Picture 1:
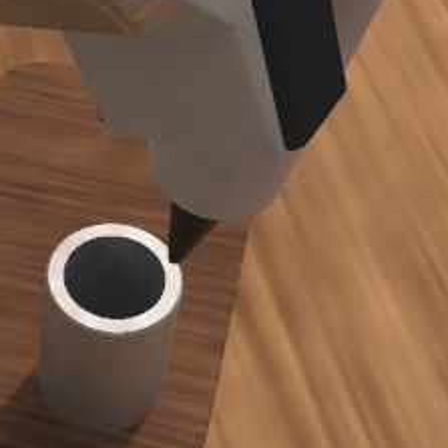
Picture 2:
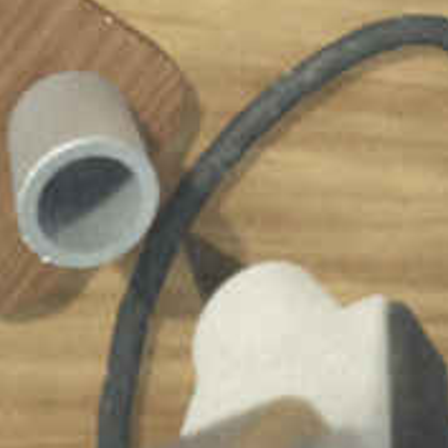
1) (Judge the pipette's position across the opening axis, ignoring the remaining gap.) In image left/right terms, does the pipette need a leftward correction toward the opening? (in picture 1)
Yes

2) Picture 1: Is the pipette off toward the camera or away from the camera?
toward the camera

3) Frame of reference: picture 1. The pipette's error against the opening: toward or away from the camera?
Toward

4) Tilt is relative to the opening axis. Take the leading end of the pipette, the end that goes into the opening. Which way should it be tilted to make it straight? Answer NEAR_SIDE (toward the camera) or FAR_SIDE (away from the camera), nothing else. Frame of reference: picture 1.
NEAR_SIDE

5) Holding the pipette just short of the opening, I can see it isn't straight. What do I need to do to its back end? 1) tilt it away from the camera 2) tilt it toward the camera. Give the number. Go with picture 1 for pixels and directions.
1

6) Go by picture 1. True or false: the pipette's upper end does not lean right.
false

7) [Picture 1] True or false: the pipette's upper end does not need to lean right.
true
